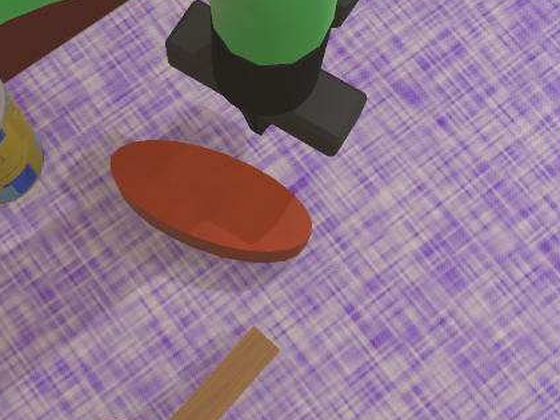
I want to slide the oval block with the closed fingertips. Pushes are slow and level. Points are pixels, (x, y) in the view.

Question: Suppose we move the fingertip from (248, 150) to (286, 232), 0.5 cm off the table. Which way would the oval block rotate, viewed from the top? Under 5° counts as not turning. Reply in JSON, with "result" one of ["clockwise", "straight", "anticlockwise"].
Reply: {"result": "clockwise"}
